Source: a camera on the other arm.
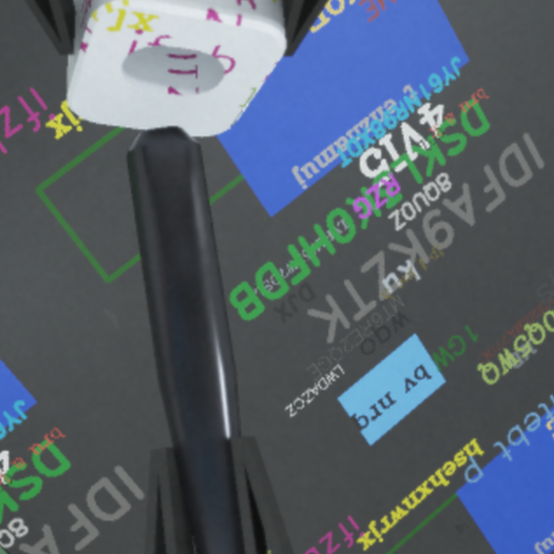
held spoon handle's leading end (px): [160, 132]
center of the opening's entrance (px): [173, 71]
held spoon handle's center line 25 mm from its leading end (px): [178, 254]
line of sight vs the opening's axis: 55.4°
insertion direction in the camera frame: [-0.03, -0.95, 0.33]
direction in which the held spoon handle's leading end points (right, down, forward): [-0.15, -0.97, 0.17]
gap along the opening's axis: 9.0 mm
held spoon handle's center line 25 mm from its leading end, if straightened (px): [162, 250]
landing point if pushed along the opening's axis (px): [160, 93]
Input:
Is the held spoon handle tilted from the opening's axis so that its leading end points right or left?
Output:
left
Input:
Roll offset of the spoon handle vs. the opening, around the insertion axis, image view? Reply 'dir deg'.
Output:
ccw 17.8
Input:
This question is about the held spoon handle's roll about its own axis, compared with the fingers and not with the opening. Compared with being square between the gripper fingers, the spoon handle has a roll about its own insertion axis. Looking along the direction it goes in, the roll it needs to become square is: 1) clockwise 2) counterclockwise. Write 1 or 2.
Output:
2
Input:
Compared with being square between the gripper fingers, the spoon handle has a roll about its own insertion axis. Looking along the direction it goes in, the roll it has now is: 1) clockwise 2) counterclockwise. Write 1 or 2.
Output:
1
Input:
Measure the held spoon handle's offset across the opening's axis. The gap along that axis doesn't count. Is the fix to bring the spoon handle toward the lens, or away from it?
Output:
Toward the lens, 7.3 mm.
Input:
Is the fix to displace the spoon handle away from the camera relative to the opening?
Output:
No
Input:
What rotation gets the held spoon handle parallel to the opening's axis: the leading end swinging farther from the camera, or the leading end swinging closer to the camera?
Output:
farther
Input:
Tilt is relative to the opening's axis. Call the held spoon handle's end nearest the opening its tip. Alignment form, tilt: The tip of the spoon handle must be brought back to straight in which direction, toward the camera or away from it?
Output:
The tip must be brought back 8.9° away from the camera.
